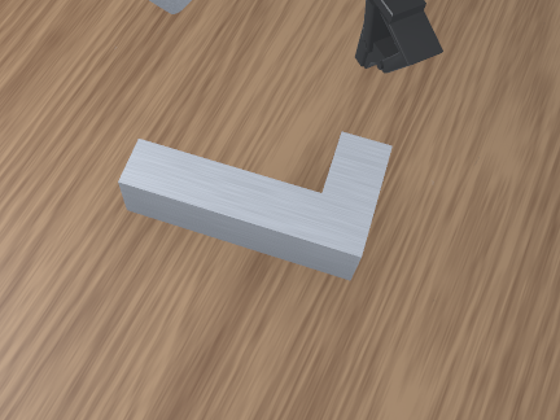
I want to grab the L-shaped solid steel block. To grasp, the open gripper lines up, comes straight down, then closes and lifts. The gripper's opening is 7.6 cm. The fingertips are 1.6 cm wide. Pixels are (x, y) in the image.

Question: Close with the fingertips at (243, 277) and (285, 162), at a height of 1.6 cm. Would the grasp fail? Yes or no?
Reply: No
